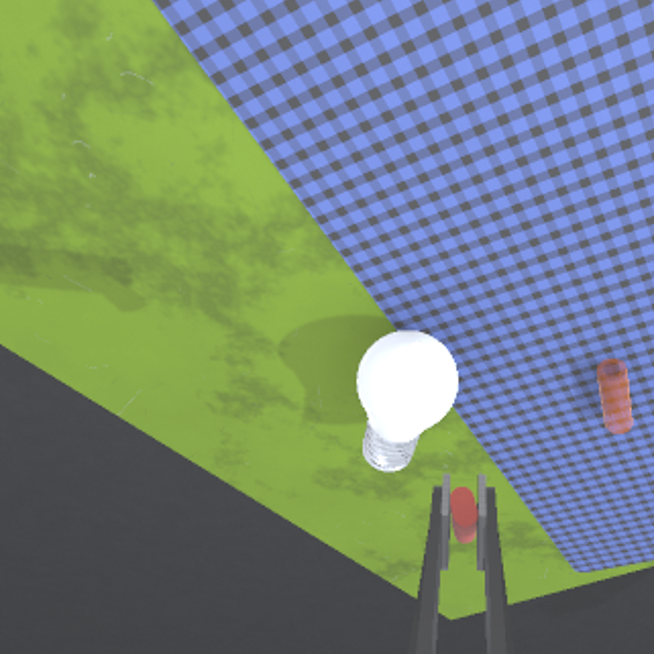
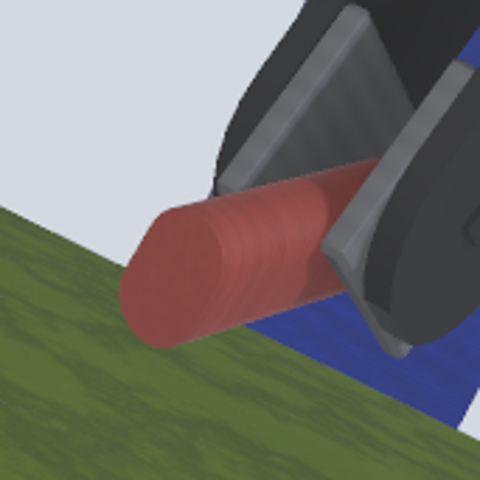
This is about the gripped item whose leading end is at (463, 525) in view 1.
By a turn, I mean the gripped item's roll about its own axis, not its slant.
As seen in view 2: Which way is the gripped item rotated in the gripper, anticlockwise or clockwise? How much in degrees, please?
15.0° clockwise

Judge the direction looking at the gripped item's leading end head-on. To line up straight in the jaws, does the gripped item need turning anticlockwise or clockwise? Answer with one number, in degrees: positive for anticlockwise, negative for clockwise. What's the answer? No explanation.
15.0

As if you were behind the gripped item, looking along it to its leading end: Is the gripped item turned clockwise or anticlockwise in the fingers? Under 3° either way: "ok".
anticlockwise
